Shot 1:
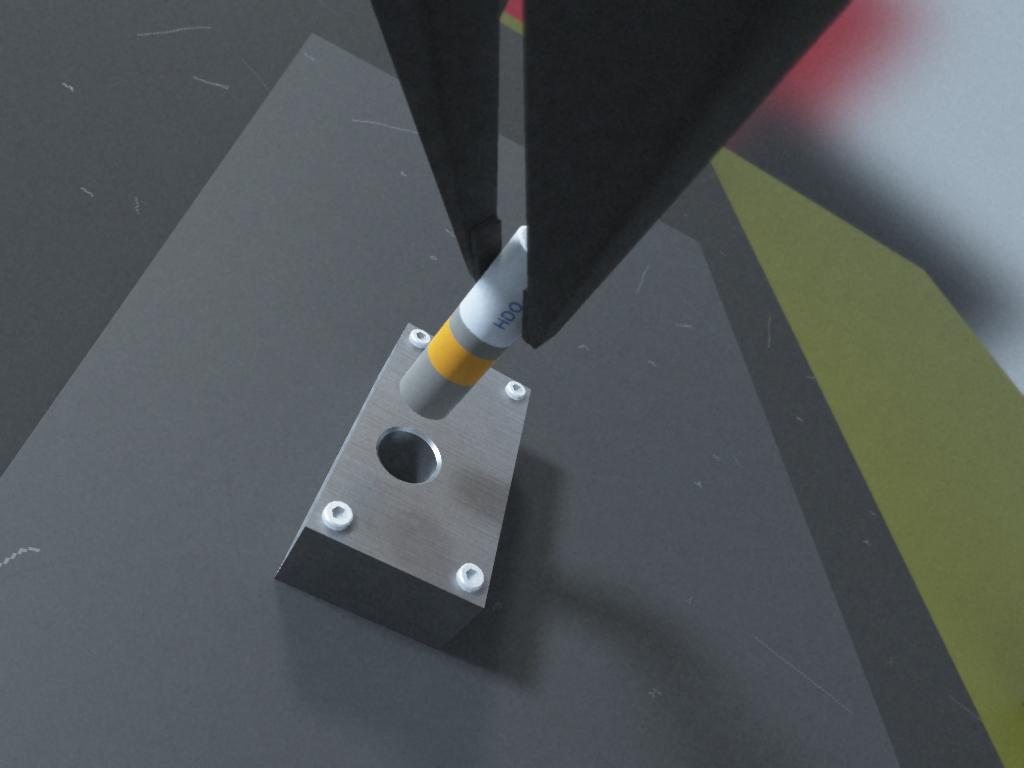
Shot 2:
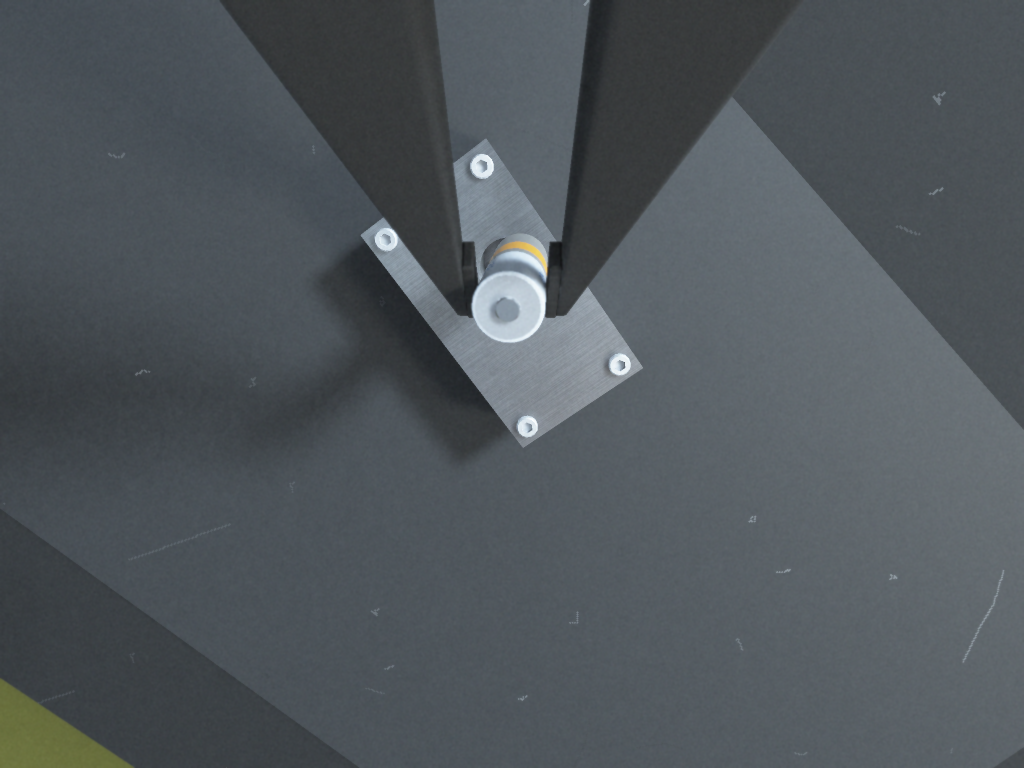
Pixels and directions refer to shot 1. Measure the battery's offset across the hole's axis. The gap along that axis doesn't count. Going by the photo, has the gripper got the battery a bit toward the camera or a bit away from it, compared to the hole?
A bit toward the camera, 2 mm.
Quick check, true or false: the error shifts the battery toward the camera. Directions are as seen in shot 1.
True
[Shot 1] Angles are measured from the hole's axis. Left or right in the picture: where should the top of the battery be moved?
Left
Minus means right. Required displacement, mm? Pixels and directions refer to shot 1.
-5 mm
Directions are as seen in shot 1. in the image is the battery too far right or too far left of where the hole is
too far left
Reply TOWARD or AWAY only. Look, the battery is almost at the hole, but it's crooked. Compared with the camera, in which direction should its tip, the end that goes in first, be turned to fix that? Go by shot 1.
AWAY
